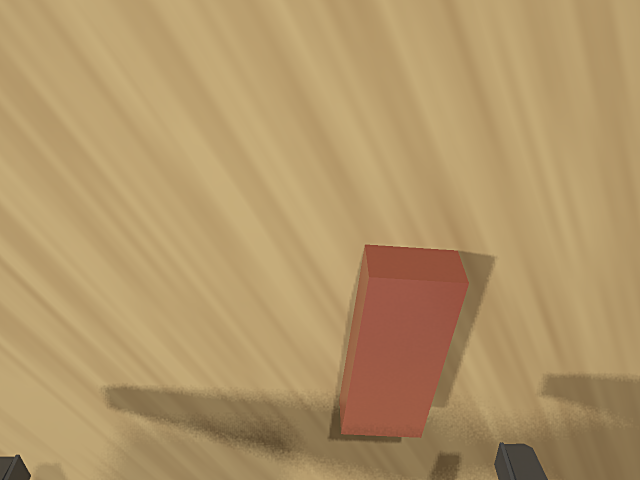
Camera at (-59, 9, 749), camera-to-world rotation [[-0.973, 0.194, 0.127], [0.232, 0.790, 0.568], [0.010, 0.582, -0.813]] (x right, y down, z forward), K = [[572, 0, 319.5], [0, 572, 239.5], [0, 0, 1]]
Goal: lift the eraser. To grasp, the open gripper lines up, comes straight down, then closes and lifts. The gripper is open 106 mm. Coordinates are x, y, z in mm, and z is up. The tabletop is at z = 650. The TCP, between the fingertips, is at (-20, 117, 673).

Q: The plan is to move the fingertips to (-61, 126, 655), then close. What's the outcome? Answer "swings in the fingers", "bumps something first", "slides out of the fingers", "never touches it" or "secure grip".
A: secure grip

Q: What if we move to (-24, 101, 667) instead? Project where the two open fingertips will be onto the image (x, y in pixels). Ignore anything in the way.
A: (12, 393) and (501, 380)

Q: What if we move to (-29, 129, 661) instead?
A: (99, 442) and (520, 431)
